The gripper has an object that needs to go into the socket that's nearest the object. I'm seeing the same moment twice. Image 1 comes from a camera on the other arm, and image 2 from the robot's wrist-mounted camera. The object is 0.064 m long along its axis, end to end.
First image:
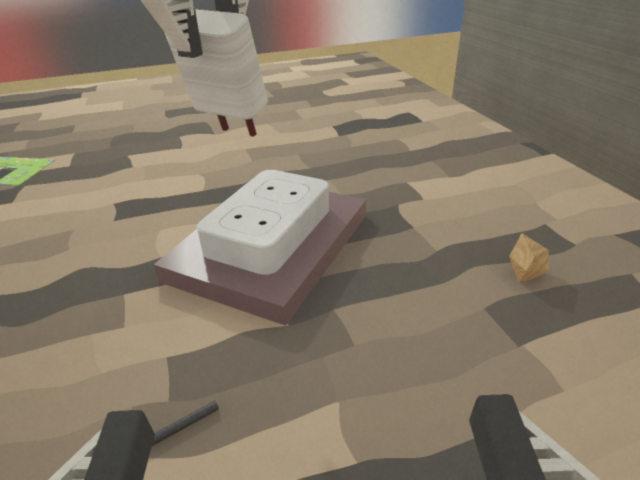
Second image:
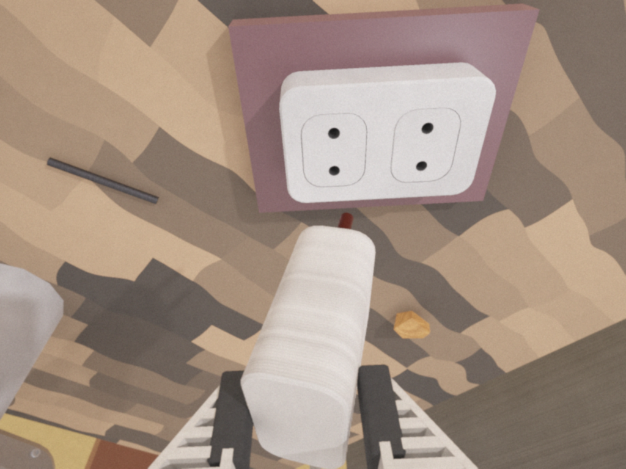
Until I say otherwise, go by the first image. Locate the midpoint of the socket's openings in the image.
(250, 219)
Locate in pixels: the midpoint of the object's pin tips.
(239, 132)
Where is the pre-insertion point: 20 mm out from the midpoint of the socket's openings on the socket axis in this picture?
(246, 193)
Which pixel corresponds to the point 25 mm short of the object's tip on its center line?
(227, 93)
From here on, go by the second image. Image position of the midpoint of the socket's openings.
(334, 152)
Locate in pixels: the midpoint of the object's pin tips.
(346, 238)
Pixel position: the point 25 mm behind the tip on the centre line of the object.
(331, 294)
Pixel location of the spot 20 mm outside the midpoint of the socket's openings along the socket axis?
(337, 174)
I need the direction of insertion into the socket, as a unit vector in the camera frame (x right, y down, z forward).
[-0.03, -0.63, 0.77]
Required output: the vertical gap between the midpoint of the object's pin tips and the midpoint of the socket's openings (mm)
60.5 mm
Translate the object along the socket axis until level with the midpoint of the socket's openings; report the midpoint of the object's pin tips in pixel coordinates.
(333, 155)
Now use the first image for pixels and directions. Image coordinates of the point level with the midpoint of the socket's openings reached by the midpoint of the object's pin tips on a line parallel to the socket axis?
(251, 220)
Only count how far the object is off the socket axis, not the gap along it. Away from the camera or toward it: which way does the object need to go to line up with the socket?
away
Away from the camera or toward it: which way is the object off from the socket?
toward
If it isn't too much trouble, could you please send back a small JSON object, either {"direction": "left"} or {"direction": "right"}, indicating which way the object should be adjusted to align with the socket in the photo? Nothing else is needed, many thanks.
{"direction": "left"}
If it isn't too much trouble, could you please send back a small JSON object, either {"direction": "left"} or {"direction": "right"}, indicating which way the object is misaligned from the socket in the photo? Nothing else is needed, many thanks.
{"direction": "right"}
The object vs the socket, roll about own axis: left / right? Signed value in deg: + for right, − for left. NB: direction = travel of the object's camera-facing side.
-1
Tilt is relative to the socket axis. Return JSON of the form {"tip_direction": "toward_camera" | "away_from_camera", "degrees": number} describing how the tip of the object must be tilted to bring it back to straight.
{"tip_direction": "toward_camera", "degrees": 13}
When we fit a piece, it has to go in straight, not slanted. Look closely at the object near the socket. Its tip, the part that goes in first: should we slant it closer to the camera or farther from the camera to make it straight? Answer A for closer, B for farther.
A
